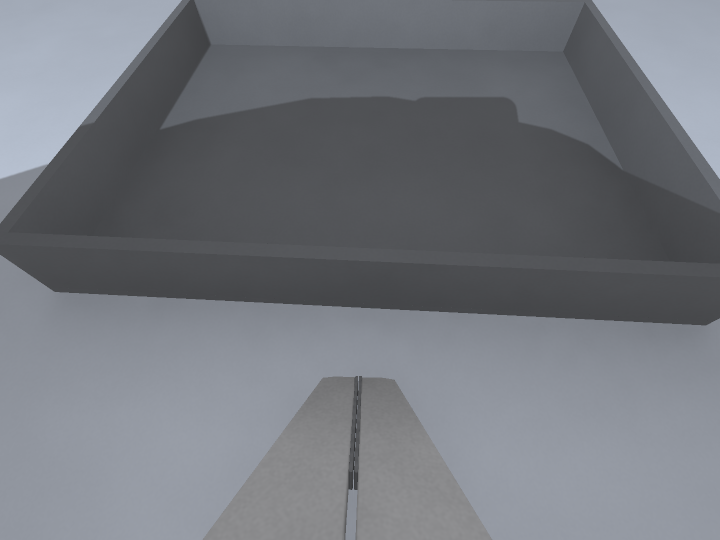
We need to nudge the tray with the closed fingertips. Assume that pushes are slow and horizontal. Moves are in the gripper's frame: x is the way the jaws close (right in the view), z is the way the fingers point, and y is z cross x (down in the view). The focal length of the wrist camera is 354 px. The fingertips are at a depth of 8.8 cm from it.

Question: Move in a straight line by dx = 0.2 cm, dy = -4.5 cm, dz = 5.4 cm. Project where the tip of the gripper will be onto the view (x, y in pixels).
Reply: [370, 185]

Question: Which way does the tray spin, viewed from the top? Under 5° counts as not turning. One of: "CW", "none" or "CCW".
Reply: none
